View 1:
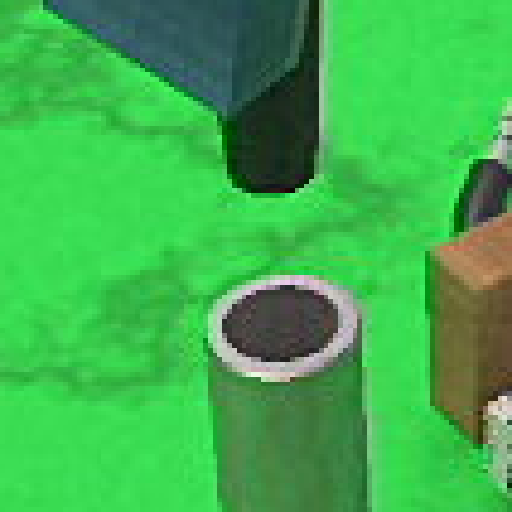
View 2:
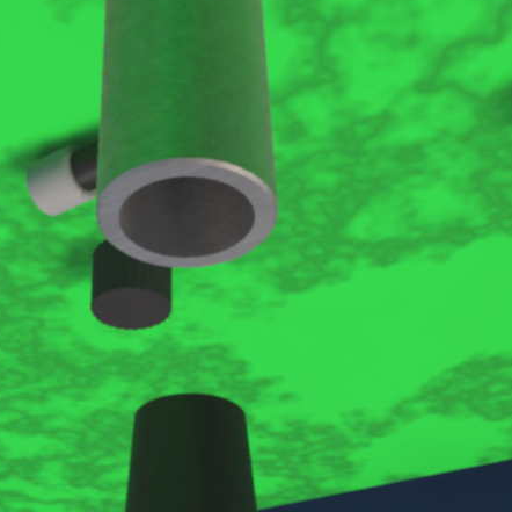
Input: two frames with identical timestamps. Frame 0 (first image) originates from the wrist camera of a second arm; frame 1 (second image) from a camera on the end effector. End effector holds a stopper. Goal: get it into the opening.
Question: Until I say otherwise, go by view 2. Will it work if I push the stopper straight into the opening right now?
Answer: Yes. It's lined up and straight, so slide it straight in.

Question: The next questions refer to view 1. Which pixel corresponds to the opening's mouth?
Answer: (281, 323)

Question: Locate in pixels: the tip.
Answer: (272, 169)

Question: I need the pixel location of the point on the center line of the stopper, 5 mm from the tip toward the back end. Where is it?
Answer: (269, 133)

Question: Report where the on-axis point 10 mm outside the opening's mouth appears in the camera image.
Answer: (276, 256)

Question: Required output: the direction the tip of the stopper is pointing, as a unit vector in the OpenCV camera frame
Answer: [0.00, 0.85, 0.52]

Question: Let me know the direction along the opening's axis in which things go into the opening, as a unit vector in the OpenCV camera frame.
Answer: [0.00, 0.85, 0.53]

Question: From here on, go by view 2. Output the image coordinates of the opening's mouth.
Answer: (186, 219)

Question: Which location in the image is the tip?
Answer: (189, 418)

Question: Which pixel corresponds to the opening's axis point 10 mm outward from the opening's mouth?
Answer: (187, 302)

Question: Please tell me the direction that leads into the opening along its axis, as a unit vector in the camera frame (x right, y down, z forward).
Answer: [0.00, -0.81, 0.58]

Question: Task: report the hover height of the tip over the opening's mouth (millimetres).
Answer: 22.5

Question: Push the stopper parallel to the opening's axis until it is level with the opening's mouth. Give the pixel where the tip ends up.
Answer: (186, 217)

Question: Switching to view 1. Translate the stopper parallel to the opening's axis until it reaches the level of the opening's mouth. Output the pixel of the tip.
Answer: (283, 324)
